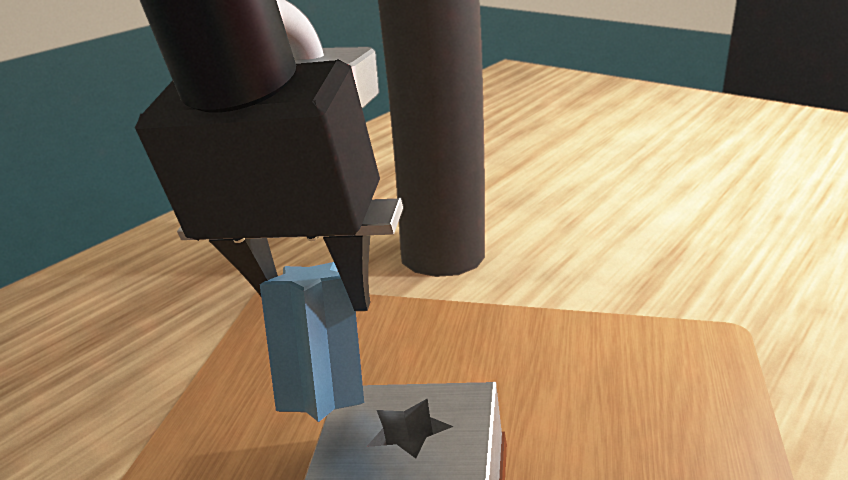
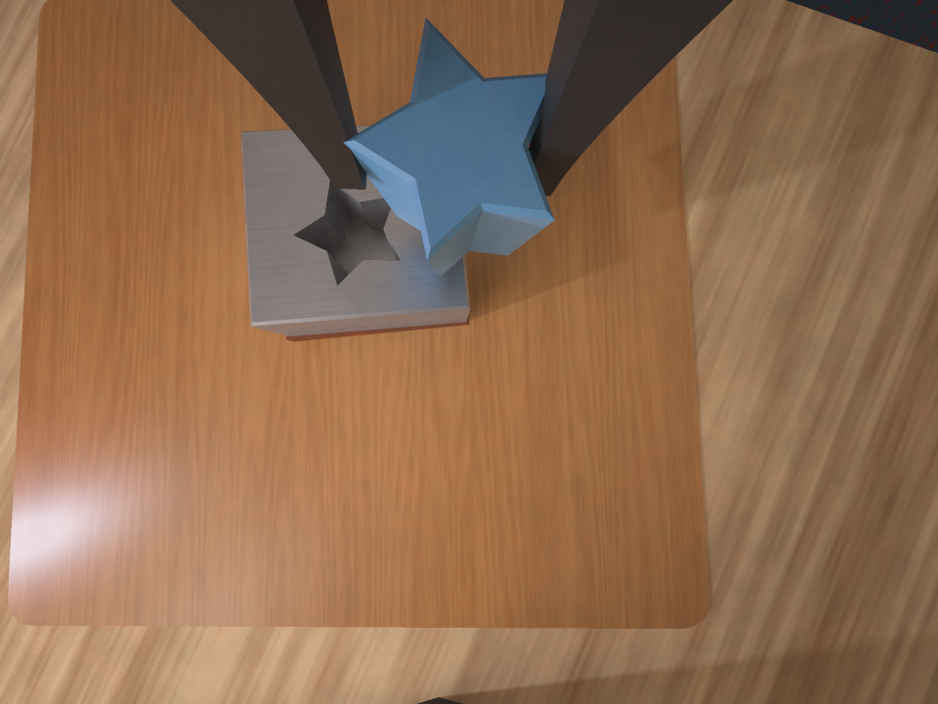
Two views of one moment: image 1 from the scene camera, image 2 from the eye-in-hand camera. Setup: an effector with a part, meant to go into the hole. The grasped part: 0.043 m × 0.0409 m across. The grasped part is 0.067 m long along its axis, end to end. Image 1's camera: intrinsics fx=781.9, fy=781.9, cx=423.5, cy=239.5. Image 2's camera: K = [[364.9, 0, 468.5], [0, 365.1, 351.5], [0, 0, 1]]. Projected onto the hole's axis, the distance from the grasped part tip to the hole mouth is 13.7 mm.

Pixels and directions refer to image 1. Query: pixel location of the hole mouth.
x=407, y=427

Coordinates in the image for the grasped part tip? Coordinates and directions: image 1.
x=321, y=402

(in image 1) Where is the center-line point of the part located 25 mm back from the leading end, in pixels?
x=316, y=355

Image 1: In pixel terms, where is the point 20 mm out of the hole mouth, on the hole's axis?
x=402, y=395

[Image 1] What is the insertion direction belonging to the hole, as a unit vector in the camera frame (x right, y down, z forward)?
[0.13, 0.88, 0.46]

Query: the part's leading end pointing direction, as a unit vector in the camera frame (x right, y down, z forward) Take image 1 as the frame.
[0.07, 0.96, 0.26]

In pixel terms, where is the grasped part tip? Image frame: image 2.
x=458, y=218

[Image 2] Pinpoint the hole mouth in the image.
x=351, y=231

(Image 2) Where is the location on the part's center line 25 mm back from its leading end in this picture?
x=459, y=200

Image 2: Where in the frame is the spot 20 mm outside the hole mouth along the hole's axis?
x=336, y=208

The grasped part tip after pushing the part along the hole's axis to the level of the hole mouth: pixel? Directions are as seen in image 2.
x=458, y=232

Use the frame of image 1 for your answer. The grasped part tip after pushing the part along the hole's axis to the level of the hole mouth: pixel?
x=326, y=423

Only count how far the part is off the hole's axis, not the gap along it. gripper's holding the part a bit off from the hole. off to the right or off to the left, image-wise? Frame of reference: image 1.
to the left

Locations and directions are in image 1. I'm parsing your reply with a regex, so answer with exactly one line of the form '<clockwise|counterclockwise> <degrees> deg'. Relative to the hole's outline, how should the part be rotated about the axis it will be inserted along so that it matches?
counterclockwise 5.2 deg

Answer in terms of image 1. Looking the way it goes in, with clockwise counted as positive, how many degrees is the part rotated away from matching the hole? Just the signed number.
+5.2

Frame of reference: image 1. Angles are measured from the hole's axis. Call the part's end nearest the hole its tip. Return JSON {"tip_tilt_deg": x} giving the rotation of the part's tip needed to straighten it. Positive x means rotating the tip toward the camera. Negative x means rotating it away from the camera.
{"tip_tilt_deg": -11.4}

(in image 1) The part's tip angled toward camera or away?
toward

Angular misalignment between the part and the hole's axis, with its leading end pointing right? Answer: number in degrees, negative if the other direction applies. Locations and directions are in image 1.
-6.1

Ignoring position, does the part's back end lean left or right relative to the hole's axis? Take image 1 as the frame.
right

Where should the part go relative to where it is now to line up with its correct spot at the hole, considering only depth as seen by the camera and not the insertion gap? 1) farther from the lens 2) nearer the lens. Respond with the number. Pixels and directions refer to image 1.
2

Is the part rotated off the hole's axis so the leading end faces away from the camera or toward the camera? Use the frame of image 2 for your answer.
away

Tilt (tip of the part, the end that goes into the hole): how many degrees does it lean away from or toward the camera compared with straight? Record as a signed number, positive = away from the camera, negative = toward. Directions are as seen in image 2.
12.1°
